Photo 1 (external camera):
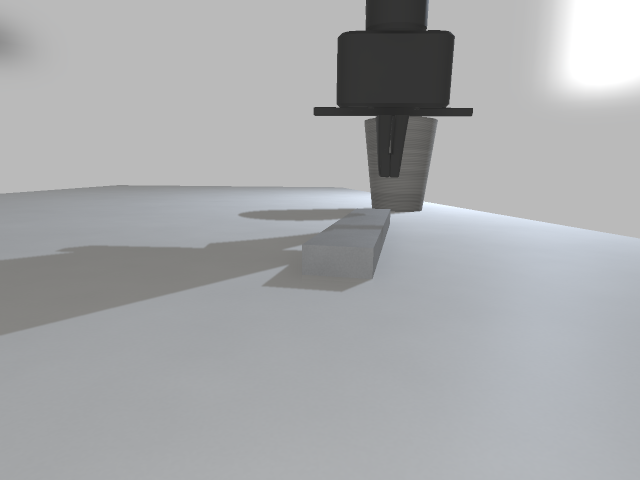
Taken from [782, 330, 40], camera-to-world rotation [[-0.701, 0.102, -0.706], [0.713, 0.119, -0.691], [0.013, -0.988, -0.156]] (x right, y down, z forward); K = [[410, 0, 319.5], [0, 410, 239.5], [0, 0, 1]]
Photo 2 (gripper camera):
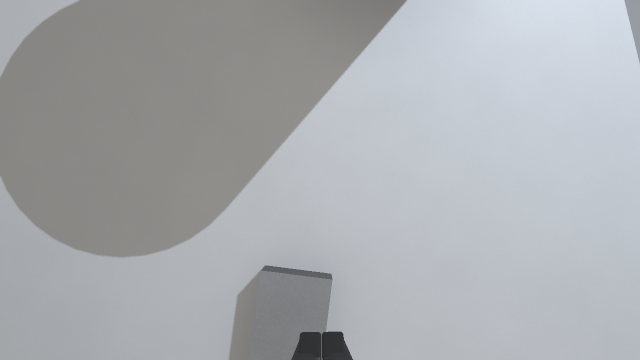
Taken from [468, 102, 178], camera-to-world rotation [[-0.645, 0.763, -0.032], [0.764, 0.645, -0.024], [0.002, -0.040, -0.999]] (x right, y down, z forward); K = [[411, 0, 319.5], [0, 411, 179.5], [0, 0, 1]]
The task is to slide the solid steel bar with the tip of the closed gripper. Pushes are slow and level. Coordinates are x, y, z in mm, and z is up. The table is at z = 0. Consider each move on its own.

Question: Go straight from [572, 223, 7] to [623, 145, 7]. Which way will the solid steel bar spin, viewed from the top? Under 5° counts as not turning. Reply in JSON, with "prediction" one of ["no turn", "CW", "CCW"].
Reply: {"prediction": "CW"}

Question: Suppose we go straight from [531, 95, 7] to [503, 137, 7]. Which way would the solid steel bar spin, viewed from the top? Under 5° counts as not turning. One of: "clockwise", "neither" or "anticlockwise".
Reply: clockwise

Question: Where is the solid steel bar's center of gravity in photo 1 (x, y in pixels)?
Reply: [361, 230]

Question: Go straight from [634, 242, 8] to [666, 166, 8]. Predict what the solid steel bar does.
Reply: It slides, and turns clockwise by about 35° (seen from above).

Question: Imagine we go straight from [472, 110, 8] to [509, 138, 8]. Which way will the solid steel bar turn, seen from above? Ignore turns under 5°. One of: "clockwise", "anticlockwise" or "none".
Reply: none

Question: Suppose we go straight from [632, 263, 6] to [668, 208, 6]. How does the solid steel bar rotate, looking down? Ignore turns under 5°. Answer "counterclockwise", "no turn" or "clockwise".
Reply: clockwise

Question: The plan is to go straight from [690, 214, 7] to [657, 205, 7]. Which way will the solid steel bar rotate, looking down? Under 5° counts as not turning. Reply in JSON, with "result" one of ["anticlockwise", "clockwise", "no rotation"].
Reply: {"result": "no rotation"}
